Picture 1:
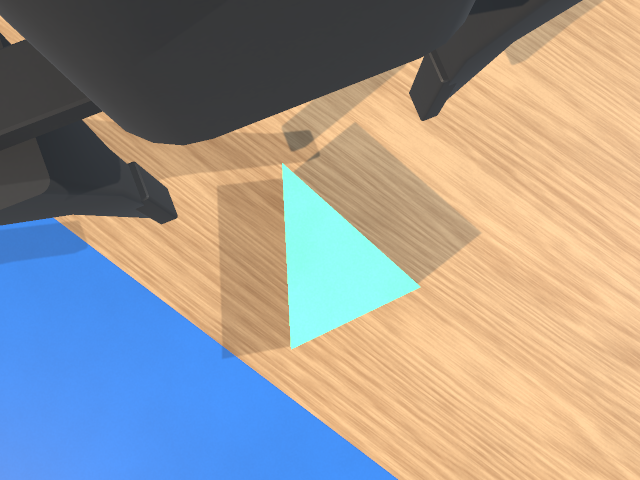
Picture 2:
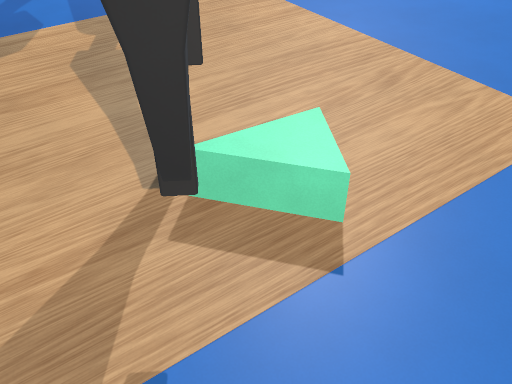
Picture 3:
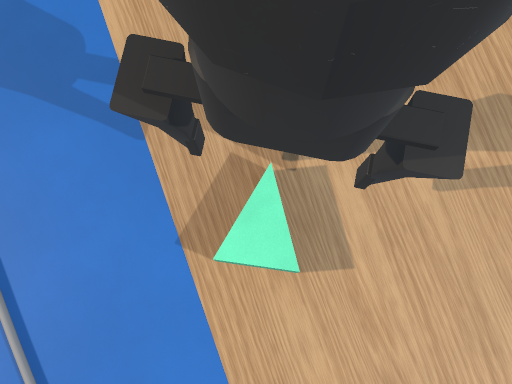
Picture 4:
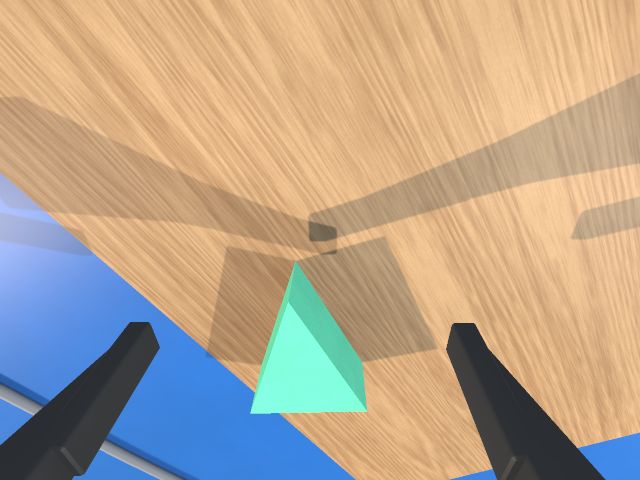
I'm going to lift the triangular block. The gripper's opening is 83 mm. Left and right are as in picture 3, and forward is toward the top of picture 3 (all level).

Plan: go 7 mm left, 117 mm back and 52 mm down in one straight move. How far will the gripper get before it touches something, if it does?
About 88 mm
